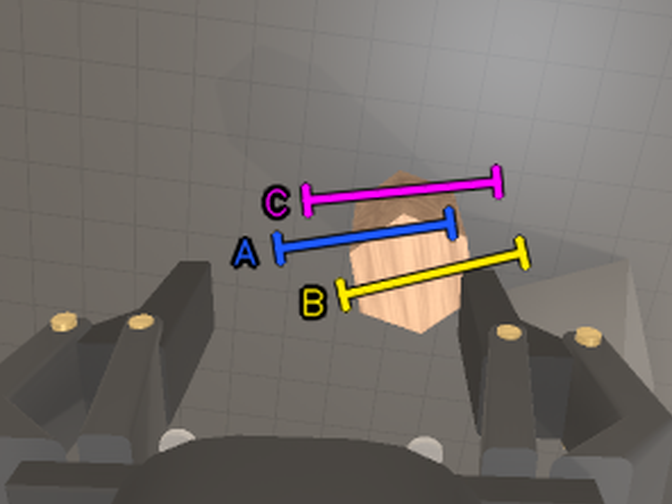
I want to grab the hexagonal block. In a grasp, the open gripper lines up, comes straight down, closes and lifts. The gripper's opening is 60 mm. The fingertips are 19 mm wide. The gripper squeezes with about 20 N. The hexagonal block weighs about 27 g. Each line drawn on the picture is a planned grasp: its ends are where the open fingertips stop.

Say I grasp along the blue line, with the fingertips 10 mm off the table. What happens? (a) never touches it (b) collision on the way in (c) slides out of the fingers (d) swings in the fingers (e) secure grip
b
